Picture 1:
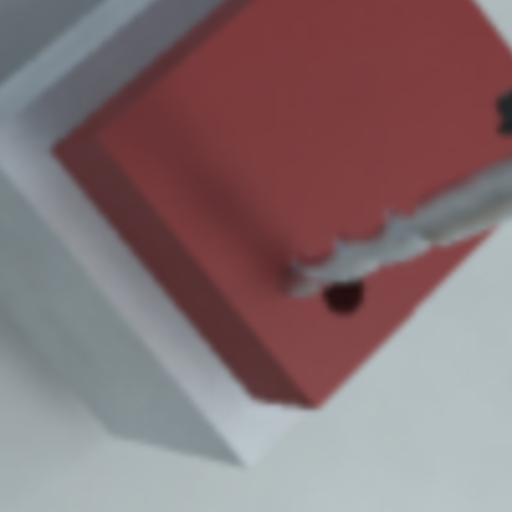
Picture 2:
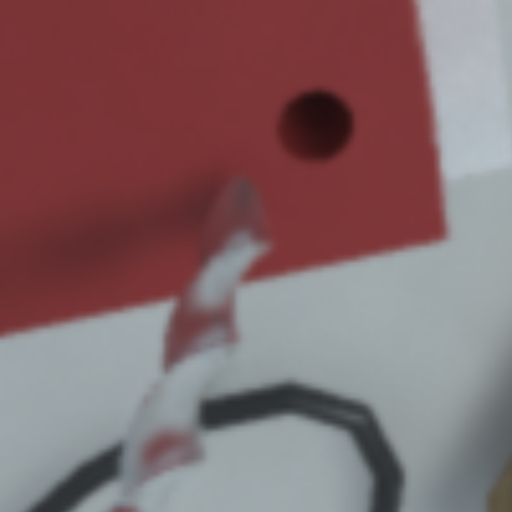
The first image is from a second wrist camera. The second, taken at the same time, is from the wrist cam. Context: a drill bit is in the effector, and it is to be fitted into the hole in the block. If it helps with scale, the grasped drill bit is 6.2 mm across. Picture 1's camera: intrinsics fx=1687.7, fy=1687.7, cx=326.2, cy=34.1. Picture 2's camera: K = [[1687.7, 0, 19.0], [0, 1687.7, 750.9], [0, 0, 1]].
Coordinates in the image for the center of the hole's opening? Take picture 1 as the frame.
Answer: (343, 291)

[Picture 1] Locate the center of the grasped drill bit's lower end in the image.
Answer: (292, 277)

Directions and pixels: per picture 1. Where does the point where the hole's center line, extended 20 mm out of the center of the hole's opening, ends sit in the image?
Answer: (411, 291)

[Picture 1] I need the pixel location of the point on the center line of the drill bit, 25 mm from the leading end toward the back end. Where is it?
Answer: (363, 248)

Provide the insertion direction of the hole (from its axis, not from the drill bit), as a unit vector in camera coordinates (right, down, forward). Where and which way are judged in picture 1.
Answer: [-0.42, 0.14, 0.90]

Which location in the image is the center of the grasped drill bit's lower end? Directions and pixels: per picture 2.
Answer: (248, 206)

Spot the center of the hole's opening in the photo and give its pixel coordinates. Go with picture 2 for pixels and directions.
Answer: (315, 126)

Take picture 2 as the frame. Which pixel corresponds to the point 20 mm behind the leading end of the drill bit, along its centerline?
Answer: (205, 330)

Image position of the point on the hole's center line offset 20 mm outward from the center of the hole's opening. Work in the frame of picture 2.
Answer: (315, 249)

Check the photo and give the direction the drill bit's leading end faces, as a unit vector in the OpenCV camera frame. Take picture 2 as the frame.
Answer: [0.26, -0.71, 0.66]

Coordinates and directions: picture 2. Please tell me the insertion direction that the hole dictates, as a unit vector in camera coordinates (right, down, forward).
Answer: [0.12, -0.72, 0.68]

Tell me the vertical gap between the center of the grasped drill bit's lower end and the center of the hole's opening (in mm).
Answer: 1.5

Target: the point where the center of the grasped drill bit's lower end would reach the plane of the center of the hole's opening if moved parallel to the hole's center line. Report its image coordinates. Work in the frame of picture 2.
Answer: (248, 198)

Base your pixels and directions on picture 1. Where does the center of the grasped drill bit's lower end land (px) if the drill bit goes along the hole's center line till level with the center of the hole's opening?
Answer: (287, 277)

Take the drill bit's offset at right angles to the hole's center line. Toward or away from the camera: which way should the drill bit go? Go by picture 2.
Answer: Toward the camera

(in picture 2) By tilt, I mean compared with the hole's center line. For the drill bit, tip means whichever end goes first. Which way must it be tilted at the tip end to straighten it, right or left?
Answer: left

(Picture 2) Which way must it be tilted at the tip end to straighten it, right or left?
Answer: left

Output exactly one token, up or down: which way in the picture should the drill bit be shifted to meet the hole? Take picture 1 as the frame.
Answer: down

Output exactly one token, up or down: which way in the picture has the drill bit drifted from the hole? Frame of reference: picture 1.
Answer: up

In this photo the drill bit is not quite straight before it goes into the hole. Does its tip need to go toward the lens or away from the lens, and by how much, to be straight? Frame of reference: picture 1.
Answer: Toward the lens, 3°

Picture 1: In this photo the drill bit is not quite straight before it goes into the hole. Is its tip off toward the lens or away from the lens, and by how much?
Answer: Away from the lens, 3°
